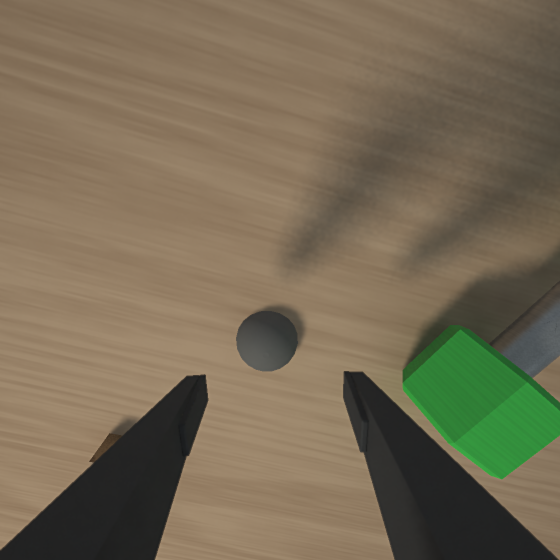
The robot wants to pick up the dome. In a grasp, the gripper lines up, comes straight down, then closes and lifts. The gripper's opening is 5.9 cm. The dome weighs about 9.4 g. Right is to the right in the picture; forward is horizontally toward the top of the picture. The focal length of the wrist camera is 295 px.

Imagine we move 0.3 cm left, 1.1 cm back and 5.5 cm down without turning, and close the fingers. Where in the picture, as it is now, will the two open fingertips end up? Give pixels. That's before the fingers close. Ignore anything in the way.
(224, 346) and (318, 344)

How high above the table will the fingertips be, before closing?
0.5 cm

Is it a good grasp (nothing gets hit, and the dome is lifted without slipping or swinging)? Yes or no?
Yes

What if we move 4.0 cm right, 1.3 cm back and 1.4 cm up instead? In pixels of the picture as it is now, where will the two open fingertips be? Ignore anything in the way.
(301, 436) and (449, 433)

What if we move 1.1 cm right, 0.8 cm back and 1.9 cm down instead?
(239, 378) and (356, 375)
